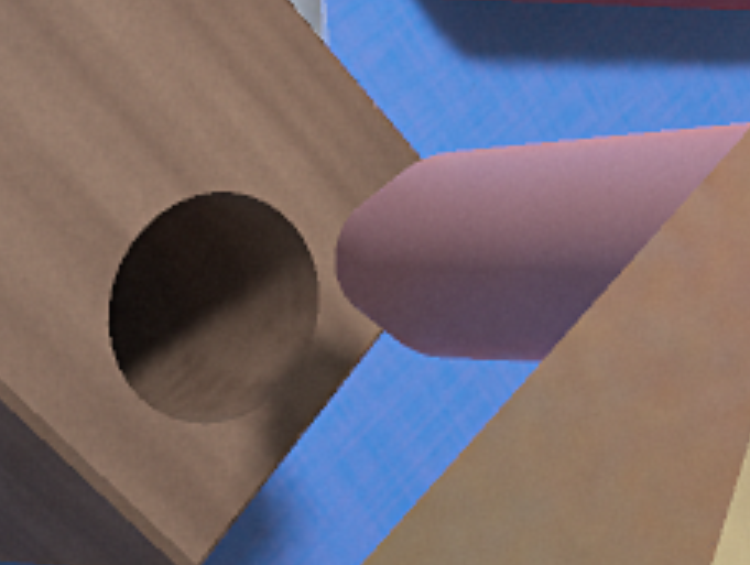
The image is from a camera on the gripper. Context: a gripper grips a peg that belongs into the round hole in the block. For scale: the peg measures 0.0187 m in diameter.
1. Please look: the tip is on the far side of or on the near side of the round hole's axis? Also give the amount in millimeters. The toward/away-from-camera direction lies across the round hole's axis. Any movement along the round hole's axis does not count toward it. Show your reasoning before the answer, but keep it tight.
Tip at (393, 255), round hole at (218, 306)
Gap along the axis ≈ 21.9 mm
Pushed straight in, it lands at (264, 265)
Its miss has a component of 45.2 px to the far side
Scale that way ≈ 9.07 px/mm
Offset = 45.2 / 9.07 = 5.0 mm
Final answer: 5.0 mm to the far side
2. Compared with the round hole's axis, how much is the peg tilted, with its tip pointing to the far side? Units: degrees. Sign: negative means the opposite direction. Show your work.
If it were straight, the peg would be seen about 35° from end-on
It's seen about 29° from end-on
Its tail end leans 35 - 29 = 6° to the near side, so its tip points to the far side
Final answer: 6
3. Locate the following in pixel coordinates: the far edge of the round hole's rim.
(319, 298)
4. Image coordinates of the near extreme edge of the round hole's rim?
(108, 314)
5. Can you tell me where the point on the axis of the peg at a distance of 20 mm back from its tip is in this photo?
(508, 252)
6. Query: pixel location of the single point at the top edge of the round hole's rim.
(220, 191)
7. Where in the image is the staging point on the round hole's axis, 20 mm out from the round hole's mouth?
(336, 299)
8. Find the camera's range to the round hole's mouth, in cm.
20.8 cm
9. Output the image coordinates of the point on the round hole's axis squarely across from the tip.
(348, 298)
